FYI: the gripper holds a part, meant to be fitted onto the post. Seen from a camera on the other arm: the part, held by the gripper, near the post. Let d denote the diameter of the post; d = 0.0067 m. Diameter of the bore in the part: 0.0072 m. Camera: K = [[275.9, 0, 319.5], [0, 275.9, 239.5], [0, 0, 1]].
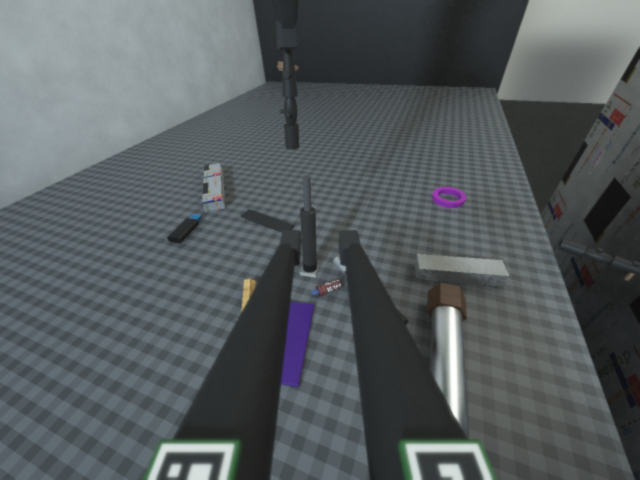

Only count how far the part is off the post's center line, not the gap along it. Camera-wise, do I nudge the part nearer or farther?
nearer
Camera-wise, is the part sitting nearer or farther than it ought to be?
farther
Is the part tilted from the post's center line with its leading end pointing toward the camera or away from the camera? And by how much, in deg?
Away, 6°
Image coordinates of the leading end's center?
(292,147)
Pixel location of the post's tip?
(306,176)
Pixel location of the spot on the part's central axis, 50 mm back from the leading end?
(289,80)
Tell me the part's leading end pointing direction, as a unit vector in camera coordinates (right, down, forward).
[-0.02, 0.79, 0.61]
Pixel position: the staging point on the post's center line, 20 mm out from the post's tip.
(305,152)
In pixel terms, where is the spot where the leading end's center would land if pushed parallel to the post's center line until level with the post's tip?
(293,170)
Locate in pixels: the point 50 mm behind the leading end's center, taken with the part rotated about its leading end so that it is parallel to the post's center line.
(288,79)
